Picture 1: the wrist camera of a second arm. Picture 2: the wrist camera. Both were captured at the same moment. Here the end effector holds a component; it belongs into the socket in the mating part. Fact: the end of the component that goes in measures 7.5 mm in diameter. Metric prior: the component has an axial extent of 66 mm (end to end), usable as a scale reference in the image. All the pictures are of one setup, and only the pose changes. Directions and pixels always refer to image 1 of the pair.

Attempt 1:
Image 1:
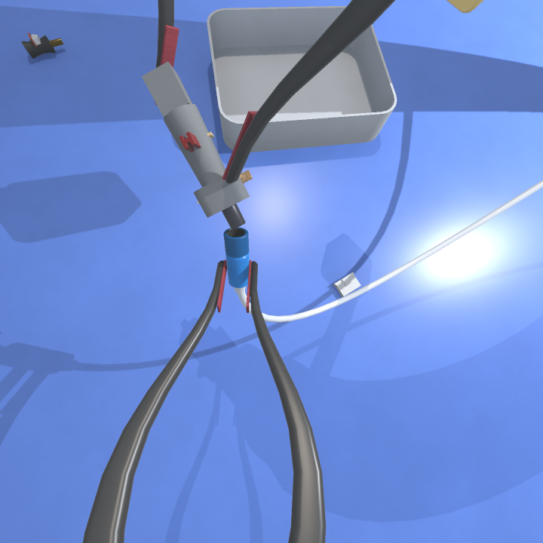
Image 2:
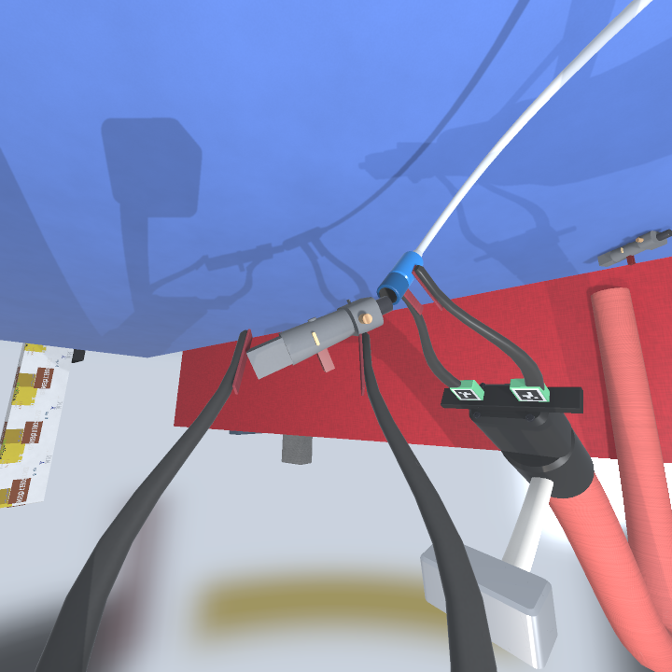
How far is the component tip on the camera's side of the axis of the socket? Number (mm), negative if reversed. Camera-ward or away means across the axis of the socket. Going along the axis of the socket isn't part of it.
+1.9
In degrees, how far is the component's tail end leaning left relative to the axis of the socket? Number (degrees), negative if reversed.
+23.9

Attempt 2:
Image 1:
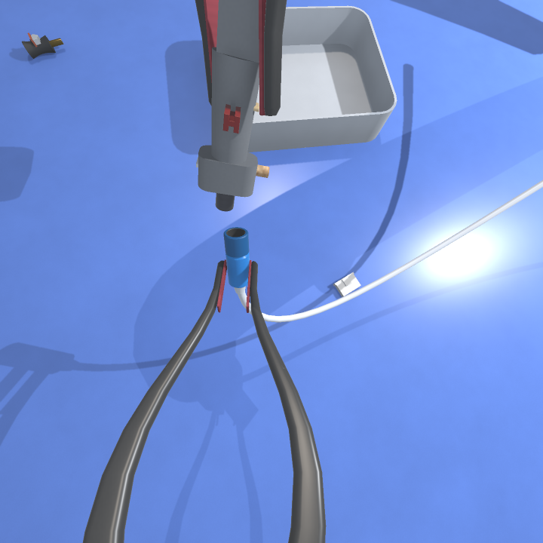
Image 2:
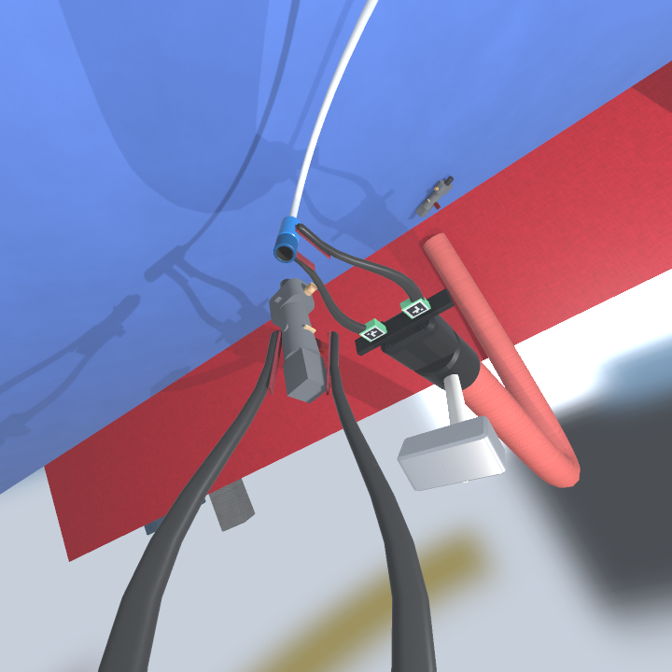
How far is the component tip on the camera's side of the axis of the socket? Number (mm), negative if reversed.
+6.7
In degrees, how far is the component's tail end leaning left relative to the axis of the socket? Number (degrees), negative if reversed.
-9.2

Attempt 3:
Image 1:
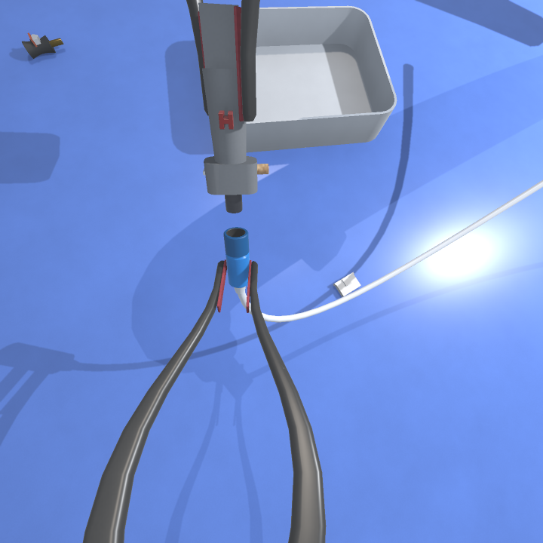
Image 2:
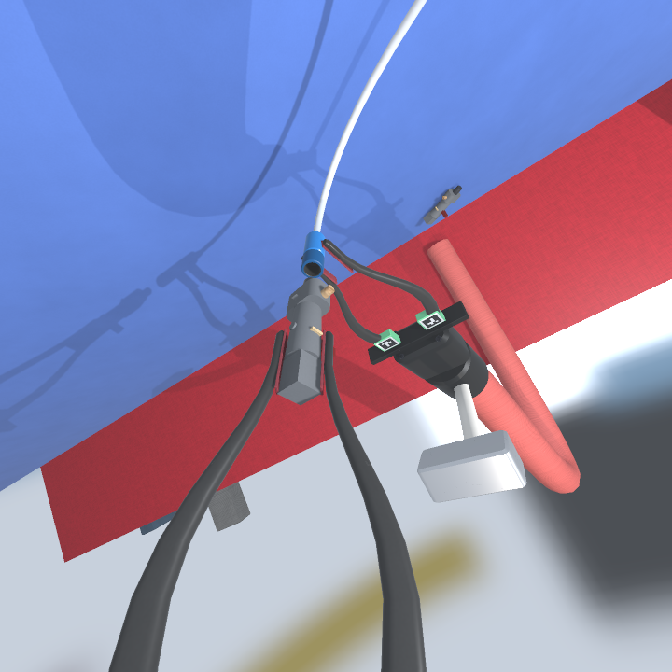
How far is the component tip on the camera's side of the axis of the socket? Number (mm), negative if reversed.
0.0
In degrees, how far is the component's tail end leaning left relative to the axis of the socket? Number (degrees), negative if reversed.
0.0
